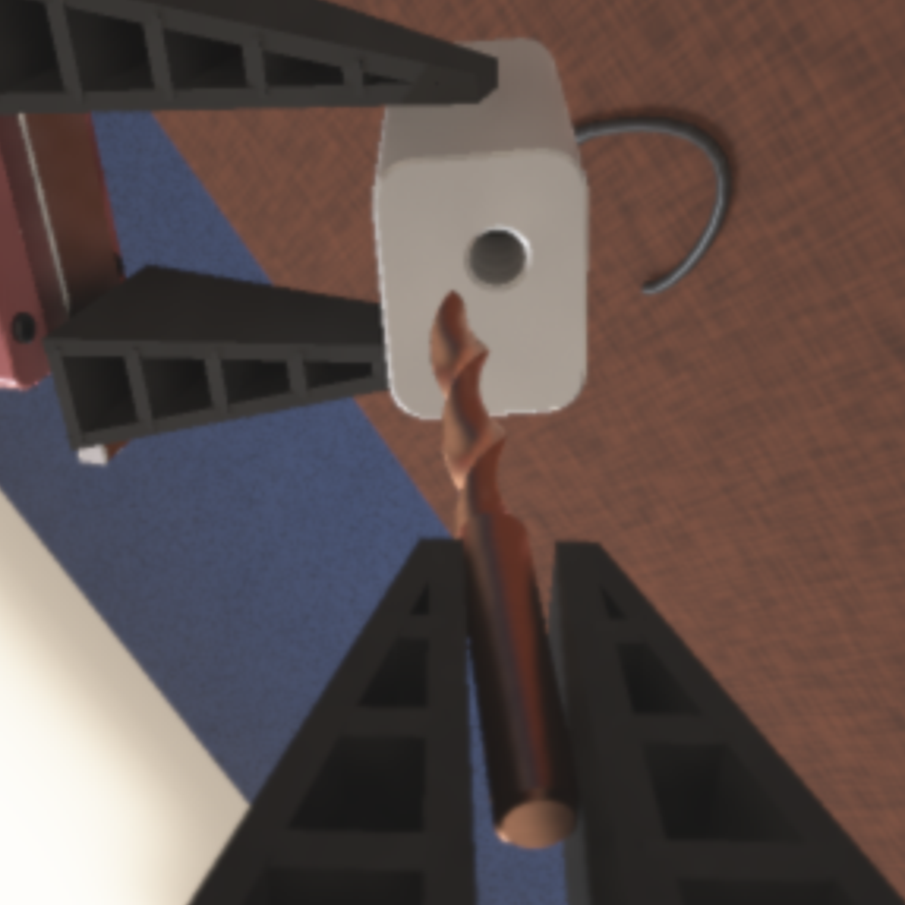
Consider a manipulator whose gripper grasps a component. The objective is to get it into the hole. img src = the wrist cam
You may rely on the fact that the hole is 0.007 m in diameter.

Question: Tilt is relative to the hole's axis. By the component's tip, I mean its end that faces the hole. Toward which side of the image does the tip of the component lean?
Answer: Left

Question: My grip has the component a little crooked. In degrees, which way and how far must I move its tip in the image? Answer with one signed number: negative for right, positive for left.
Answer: -4°

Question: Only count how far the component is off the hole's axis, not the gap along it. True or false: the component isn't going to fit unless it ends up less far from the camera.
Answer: False

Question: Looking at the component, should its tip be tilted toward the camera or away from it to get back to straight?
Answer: away

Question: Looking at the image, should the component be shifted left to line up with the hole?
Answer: No
